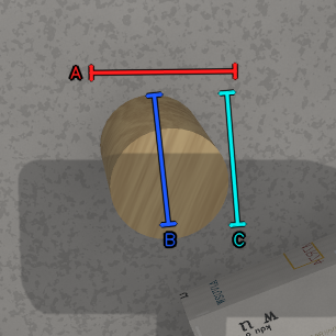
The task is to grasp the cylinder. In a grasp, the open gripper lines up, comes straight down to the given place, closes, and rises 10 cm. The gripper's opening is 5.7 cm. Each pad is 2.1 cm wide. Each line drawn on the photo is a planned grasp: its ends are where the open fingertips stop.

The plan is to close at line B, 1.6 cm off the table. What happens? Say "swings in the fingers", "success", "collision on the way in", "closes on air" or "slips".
success
